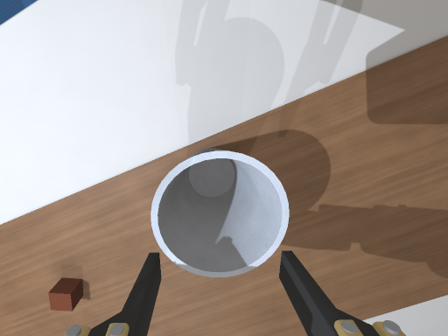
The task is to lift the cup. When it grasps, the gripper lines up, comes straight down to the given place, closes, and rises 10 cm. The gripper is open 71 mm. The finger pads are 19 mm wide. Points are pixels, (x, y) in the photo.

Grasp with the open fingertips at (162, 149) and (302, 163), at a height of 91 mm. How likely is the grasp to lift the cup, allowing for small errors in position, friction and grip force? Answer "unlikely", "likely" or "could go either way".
could go either way
